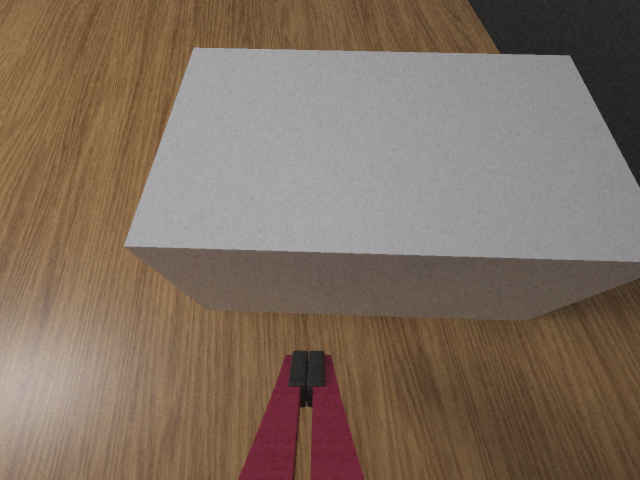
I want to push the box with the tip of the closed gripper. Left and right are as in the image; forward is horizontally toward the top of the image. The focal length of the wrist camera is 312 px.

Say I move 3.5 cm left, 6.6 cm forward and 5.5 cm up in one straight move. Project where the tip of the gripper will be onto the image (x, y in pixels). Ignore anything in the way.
(202, 134)

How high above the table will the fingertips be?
10.5 cm

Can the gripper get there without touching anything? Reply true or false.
false

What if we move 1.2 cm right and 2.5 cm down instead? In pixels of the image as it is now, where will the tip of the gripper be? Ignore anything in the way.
(336, 366)

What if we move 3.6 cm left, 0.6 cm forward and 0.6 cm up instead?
(217, 343)

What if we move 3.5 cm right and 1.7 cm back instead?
(401, 410)

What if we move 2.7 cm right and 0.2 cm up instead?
(376, 360)
